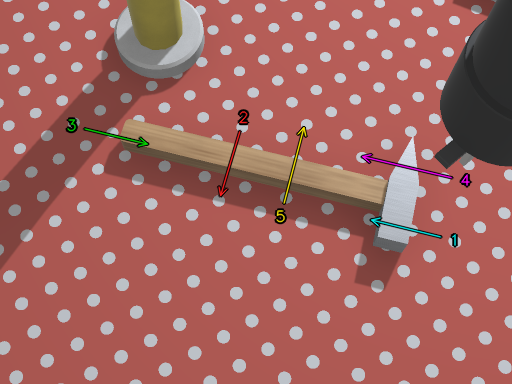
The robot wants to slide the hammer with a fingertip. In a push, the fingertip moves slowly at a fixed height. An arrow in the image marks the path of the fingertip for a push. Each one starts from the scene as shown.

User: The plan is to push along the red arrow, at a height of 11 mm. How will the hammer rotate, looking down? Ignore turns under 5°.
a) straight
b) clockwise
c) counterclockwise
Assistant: c

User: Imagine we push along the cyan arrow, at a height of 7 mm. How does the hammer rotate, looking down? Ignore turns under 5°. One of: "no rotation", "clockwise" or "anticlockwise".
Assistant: clockwise

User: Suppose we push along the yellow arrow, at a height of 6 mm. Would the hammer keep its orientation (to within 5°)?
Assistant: No.
